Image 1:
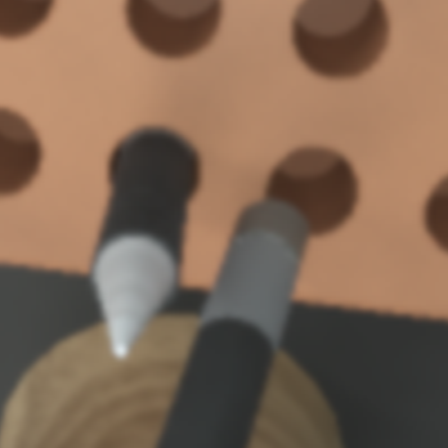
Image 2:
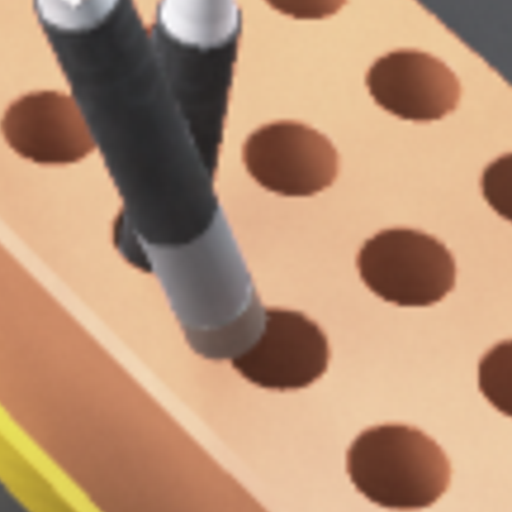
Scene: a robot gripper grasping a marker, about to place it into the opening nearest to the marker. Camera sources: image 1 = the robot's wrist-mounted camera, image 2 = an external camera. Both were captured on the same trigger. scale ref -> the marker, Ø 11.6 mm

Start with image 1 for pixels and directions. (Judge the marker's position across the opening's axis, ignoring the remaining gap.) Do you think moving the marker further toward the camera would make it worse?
No

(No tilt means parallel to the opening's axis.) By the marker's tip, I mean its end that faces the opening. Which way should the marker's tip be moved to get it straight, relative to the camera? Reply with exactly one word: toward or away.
away

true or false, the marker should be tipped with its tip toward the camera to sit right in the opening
false

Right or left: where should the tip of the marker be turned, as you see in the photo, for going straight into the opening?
left

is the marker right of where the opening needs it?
no

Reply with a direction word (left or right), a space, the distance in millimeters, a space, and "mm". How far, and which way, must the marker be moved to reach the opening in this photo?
right 6.4 mm

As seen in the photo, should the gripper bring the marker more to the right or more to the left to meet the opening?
It should bring it more to the right.
